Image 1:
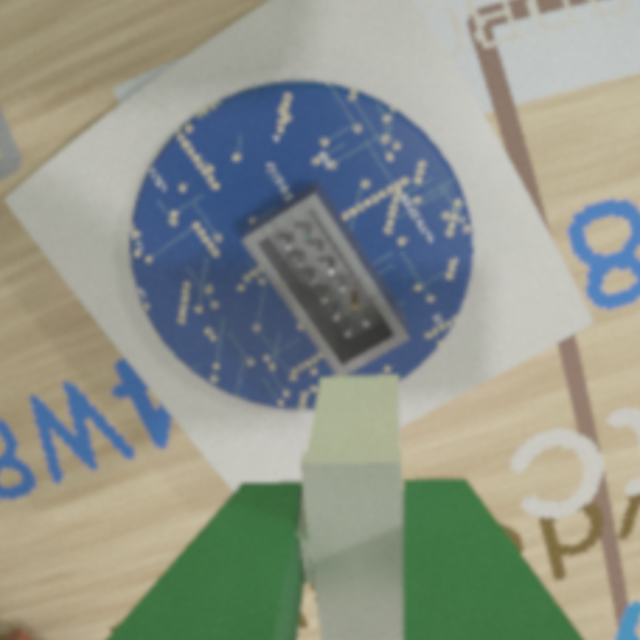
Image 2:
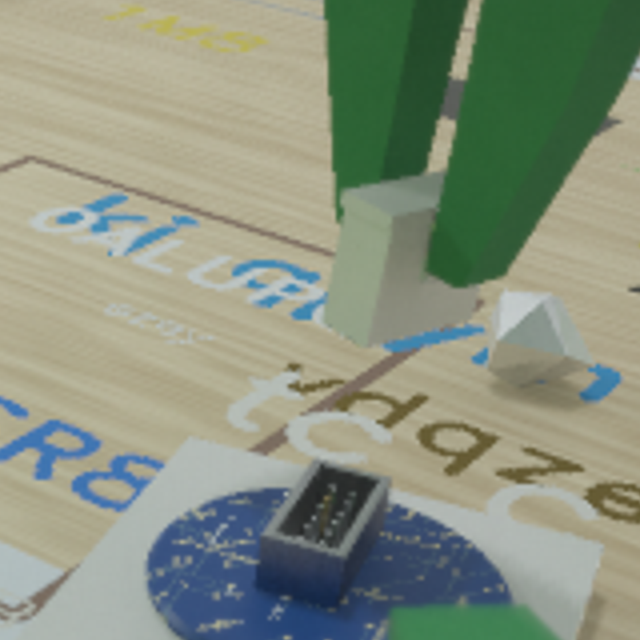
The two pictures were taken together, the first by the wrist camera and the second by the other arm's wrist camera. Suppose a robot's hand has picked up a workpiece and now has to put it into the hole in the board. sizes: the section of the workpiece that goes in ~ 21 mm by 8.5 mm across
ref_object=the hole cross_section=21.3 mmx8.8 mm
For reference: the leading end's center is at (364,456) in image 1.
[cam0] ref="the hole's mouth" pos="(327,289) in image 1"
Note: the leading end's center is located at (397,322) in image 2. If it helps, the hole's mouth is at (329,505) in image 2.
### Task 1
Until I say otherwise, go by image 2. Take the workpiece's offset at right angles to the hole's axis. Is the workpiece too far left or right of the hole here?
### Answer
right
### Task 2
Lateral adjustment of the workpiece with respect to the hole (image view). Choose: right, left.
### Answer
Left
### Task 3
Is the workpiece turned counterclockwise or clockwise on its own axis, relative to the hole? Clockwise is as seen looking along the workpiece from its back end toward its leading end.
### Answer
Clockwise
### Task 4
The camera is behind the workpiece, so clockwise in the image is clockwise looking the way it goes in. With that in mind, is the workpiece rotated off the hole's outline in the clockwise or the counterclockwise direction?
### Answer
It's rotated off in the clockwise direction.
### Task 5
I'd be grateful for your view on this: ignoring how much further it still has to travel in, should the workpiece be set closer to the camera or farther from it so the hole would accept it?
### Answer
closer
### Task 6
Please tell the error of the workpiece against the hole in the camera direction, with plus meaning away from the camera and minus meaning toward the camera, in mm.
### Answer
+12.5 mm
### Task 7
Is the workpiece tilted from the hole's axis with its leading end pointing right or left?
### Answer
Left
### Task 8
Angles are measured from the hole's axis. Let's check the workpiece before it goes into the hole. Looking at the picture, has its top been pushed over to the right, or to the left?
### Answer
Right
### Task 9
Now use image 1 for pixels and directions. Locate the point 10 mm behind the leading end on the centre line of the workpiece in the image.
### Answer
(361,506)
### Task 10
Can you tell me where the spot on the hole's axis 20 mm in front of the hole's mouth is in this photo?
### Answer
(320,347)
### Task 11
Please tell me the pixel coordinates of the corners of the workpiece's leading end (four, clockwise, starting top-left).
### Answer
(321,376), (398,373), (403,527), (334,528)
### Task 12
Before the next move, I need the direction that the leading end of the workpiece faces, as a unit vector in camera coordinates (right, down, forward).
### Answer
[0.03, -0.53, 0.85]
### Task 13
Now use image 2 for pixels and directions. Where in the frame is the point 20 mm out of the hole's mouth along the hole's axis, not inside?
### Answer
(350,374)
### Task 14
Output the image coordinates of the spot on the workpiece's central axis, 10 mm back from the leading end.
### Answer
(412,254)
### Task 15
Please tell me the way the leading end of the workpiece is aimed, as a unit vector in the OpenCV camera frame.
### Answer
[-0.12, 0.83, 0.55]
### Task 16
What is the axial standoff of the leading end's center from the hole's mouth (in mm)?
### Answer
22.8
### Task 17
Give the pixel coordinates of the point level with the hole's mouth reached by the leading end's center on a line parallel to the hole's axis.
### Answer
(371,468)
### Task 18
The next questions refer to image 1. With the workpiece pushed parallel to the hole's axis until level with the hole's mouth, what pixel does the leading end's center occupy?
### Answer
(363,373)
